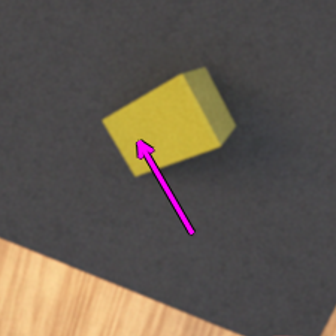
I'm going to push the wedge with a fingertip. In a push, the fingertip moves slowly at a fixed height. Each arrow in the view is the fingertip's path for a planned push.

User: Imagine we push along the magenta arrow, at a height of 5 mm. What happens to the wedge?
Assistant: It slides, and turns clockwise by about 40° (seen from above).
